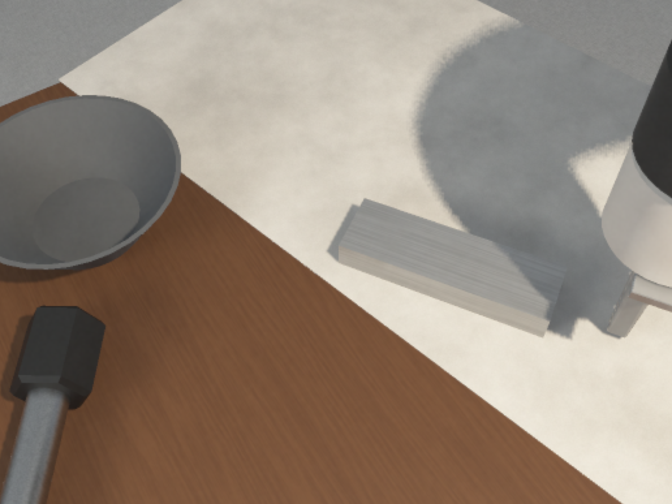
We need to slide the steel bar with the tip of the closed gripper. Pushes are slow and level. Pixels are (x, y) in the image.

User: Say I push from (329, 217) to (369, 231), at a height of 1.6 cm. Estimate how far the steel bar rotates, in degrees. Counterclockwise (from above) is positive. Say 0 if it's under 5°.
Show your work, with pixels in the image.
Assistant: In the image, it goes mostly right.
The center of mass is at (449, 264). Projected to the push's height, it's at (450, 260).
The push's line passes through the center of mass.
Pushing right, through the center of mass, slides it with almost no turn.
Answer: 0
